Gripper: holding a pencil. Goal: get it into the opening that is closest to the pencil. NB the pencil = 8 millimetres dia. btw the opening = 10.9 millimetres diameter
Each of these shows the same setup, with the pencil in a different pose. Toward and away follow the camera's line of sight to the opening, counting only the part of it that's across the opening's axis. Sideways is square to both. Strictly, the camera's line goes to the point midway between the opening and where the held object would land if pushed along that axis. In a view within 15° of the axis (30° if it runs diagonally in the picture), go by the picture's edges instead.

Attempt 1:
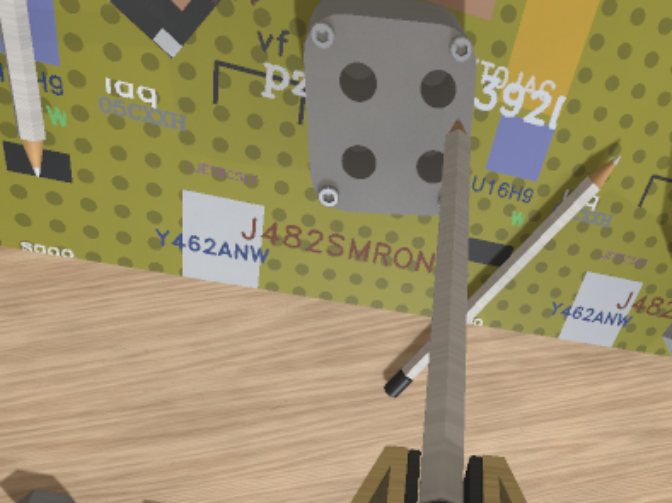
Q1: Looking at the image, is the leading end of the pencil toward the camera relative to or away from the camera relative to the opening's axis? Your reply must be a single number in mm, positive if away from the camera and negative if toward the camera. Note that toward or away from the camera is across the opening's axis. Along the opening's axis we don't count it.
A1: 5

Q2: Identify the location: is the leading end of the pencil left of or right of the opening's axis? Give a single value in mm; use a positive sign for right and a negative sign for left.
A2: 3

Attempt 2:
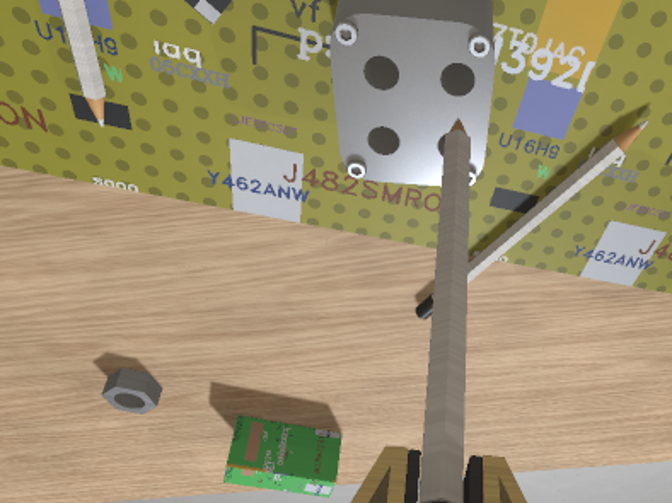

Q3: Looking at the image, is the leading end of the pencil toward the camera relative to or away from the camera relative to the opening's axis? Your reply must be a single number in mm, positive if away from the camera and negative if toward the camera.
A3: -3

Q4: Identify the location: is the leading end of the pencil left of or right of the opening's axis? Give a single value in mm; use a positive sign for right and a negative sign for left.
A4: 0

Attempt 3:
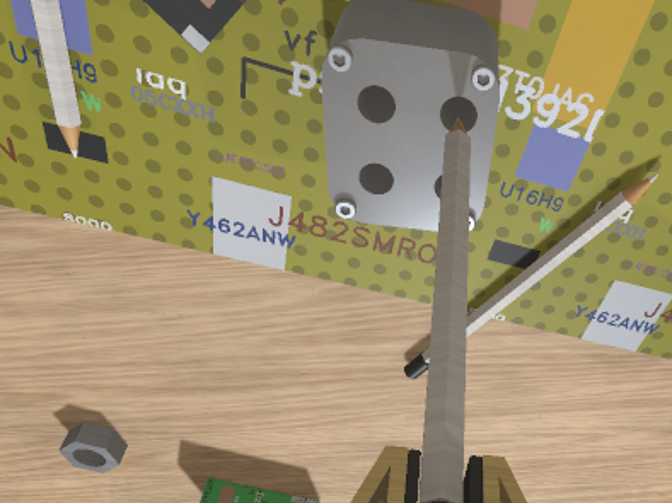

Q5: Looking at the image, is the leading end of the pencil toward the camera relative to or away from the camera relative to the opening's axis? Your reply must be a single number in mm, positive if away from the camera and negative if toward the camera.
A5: 0

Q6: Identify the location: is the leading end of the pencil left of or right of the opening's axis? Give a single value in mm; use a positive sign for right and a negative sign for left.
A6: 0

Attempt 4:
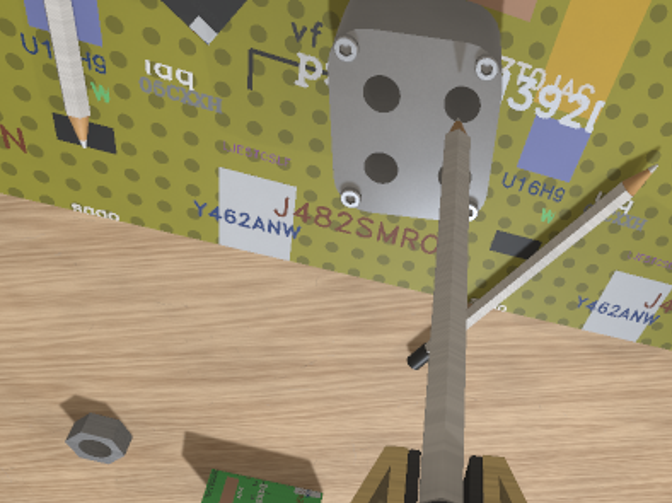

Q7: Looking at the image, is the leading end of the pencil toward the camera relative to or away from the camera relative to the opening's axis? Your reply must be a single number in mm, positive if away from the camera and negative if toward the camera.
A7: 0

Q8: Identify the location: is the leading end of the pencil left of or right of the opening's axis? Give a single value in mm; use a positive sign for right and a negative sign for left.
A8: -1

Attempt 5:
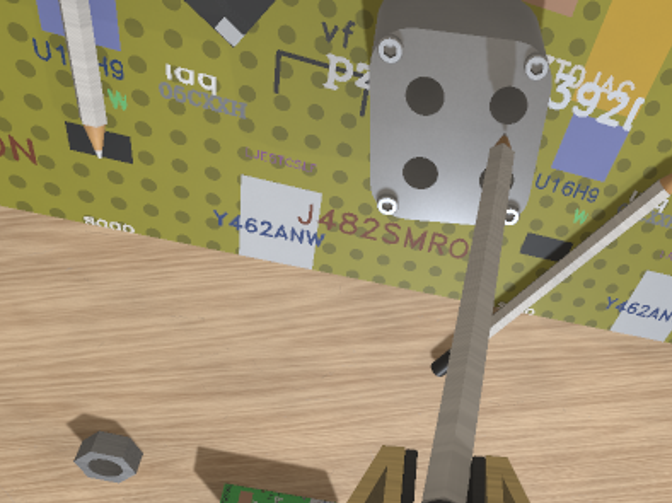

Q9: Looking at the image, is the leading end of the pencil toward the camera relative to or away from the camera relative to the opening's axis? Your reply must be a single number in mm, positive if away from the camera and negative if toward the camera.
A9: 8

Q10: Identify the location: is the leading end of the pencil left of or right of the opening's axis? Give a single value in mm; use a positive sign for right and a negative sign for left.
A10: -2

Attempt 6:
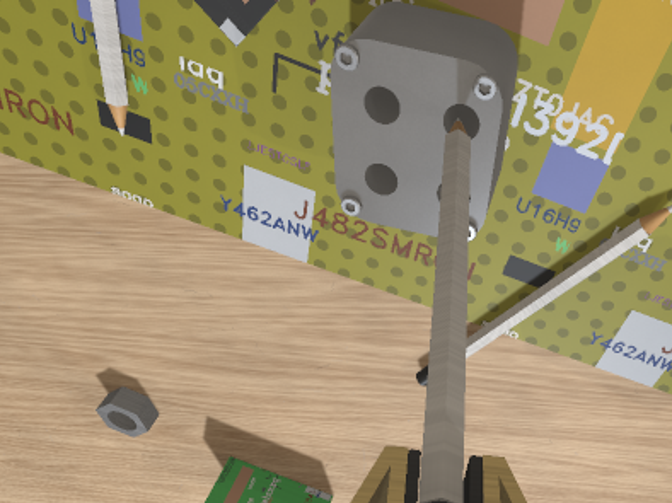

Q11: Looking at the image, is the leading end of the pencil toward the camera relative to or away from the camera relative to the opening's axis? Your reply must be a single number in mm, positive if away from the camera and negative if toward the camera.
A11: -1

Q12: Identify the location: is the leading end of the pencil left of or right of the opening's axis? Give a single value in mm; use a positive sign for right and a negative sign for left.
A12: -1

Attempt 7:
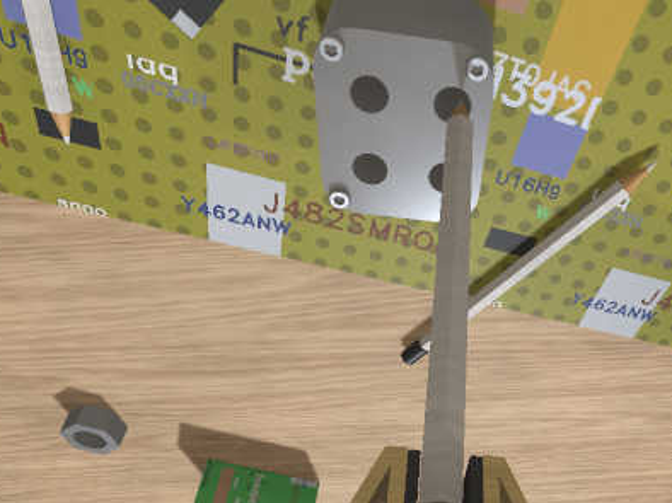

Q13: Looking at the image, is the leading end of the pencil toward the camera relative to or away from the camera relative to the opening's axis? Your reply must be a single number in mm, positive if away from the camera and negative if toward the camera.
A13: -2

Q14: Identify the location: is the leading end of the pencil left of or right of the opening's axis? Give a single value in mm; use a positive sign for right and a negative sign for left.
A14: 2

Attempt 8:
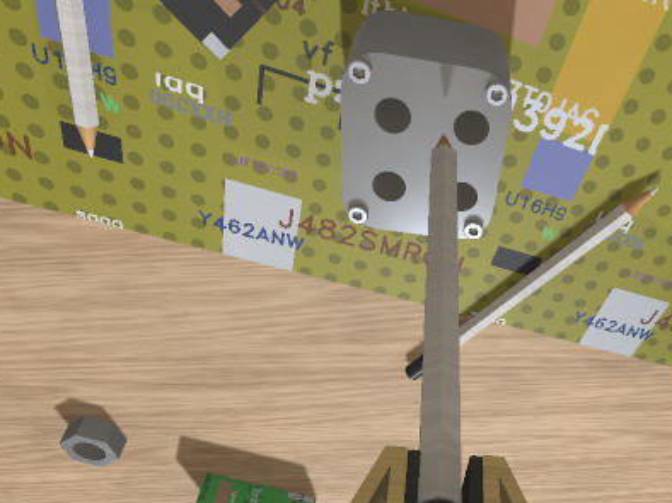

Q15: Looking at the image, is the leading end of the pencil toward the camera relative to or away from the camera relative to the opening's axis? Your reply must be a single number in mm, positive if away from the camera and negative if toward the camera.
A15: -1

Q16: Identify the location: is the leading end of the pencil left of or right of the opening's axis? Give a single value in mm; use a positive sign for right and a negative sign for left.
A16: -8
